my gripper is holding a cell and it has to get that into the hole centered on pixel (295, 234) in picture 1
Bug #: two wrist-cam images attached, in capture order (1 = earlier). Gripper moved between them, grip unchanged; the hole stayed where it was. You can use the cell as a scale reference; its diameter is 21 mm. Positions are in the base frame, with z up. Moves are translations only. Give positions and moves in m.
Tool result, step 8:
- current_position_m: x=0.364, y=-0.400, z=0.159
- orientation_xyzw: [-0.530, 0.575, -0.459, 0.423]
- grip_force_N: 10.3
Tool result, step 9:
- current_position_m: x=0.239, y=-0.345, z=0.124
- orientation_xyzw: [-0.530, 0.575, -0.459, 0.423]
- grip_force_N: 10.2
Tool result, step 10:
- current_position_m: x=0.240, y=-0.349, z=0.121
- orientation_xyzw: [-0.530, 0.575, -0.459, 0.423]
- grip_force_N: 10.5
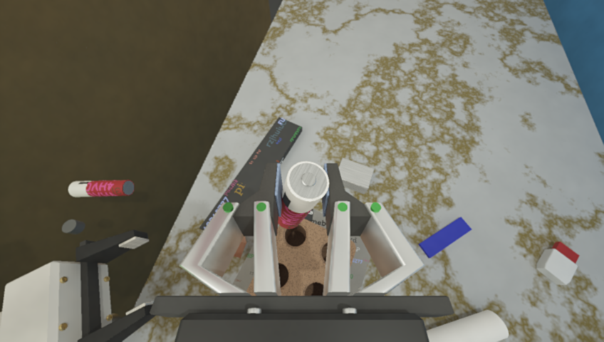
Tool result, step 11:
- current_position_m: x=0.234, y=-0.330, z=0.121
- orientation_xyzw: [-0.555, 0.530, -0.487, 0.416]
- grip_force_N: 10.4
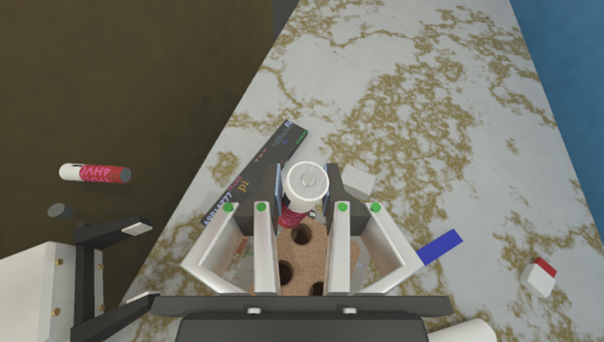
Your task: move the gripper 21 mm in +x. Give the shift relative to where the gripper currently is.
x=0.021, y=0.000, z=0.000
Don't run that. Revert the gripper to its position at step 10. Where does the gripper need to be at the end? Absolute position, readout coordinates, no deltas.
x=0.240, y=-0.349, z=0.121
